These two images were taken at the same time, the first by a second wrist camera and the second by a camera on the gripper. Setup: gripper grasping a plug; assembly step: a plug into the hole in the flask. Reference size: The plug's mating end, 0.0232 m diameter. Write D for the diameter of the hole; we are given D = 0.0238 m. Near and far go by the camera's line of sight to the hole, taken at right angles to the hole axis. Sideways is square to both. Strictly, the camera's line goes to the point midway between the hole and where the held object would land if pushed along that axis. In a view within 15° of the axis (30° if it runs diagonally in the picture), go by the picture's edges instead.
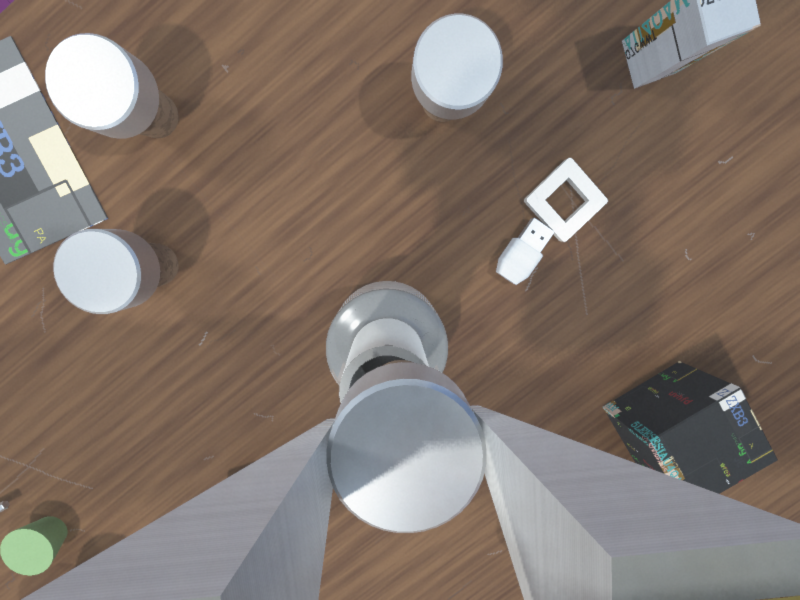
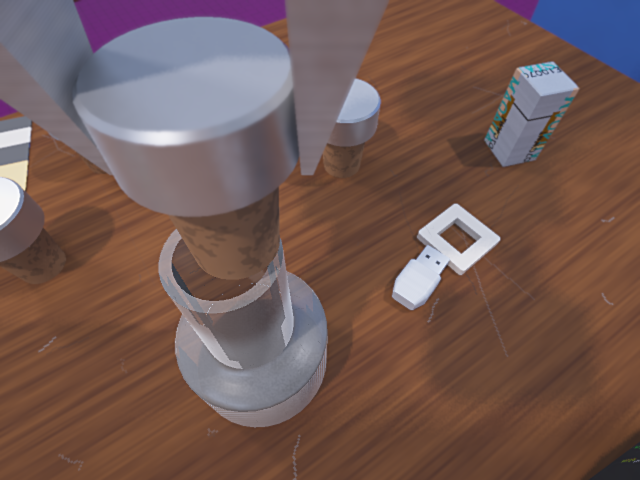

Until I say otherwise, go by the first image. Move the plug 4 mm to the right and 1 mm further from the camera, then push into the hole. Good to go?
No. That move goes the wrong way. Swing the plug's rear end 3.4° further from the camera, pivoting on its tip. Shift the plug 4 mm to the left and 1 mm further from the camera. Then push it straight in.
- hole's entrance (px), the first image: (387, 392)
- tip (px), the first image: (401, 392)
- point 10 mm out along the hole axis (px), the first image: (387, 404)
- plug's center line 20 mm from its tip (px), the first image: (403, 416)
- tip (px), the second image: (237, 242)
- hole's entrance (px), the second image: (221, 255)
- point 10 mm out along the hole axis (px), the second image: (212, 232)
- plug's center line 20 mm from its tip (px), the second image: (219, 182)
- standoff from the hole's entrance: 4 mm
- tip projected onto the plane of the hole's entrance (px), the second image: (240, 252)
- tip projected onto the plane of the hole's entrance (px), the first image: (400, 387)
